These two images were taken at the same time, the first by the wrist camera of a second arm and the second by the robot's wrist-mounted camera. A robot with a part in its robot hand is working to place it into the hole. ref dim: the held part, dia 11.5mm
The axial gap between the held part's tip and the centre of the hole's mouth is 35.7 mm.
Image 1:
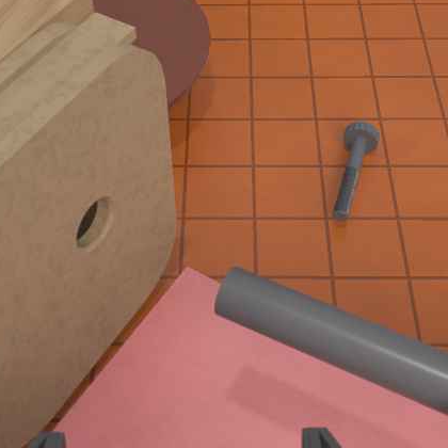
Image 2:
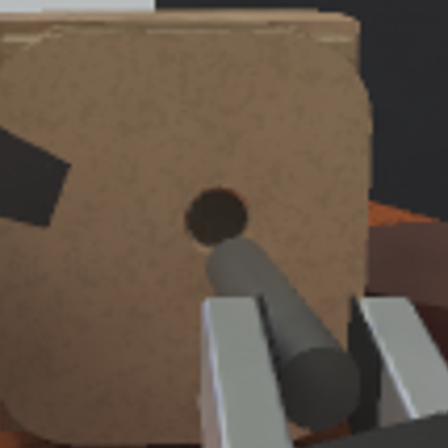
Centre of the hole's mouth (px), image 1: (95, 224)
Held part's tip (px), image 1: (226, 290)
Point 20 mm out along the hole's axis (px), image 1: (166, 260)
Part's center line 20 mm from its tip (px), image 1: (311, 326)
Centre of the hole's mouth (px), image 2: (218, 221)
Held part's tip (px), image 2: (237, 268)
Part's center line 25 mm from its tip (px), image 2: (262, 304)
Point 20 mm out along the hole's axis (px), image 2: (228, 246)
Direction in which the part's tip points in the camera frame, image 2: [-0.09, -0.24, 0.97]
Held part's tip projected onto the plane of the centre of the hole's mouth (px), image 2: (218, 221)
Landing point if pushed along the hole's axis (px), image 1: (96, 224)

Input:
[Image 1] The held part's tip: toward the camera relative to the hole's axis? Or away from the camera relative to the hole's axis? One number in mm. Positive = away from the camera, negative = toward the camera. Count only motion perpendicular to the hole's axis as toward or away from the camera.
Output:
0.0

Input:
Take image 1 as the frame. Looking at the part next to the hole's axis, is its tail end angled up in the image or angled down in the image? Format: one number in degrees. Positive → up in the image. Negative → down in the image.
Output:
3.6

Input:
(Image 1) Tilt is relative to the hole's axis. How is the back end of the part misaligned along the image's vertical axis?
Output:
Tilted up

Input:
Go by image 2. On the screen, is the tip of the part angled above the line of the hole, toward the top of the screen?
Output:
No

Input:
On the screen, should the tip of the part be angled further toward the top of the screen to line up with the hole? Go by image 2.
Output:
Yes

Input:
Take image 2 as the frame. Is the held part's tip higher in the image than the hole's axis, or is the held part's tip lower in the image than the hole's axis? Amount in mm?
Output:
0.0 mm
